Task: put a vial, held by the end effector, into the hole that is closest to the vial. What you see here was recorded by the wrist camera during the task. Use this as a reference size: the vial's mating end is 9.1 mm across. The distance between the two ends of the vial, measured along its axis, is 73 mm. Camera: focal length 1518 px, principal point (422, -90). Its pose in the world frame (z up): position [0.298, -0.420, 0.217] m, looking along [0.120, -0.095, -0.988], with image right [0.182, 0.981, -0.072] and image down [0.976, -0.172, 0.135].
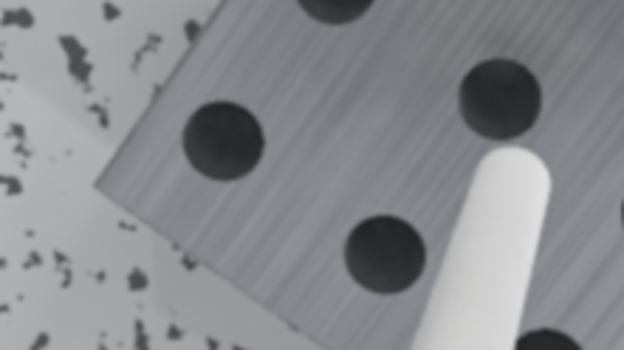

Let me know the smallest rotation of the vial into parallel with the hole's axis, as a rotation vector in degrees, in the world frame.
[-6, -3, 0]
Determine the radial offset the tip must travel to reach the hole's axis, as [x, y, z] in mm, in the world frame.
[-3.1, -1.7, 0.0]
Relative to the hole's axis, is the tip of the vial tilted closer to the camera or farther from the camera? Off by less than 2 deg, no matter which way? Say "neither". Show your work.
Tip at (512, 180)
30 mm back along its center line: (481, 287)
If it were straight, that would be at (509, 270)
The difference has a component of 19.3 px farther from the camera
At about 9.29 px/mm, that's 19.3 / 9.29 = 2.1 mm
Its rear end leans asin(2.1 / 30) = 4° that way, so its tip points closer to the camera
=> Closer
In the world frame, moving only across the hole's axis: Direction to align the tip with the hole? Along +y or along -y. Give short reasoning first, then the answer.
Move right ≈ -2.4 mm, along [0.23, 0.97, 0.00]
Move farther from the camera ≈ -2.6 mm, along [0.97, -0.23, 0.00]
y: -2.4 × 0.97 + -2.6 × -0.23 = -1.7 mm
=> -y
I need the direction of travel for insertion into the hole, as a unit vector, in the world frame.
[0.00, 0.00, -1.00]
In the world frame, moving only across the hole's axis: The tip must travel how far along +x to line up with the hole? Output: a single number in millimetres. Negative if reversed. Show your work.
Move right ≈ -2.4 mm, along [0.23, 0.97, 0.00]
Move farther from the camera ≈ -2.6 mm, along [0.97, -0.23, 0.00]
x: -2.4 × 0.23 + -2.6 × 0.97 = -3.1 mm
=> -3.1
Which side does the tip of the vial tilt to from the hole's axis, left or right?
Right
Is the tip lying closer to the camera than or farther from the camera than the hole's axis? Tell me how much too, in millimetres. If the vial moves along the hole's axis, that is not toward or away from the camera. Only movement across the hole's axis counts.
Farther, 2.6 mm
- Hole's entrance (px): (499, 99)
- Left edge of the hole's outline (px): (457, 96)
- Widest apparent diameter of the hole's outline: 86 px
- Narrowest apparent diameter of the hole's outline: 83 px
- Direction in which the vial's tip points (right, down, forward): [0.17, -0.20, 0.97]
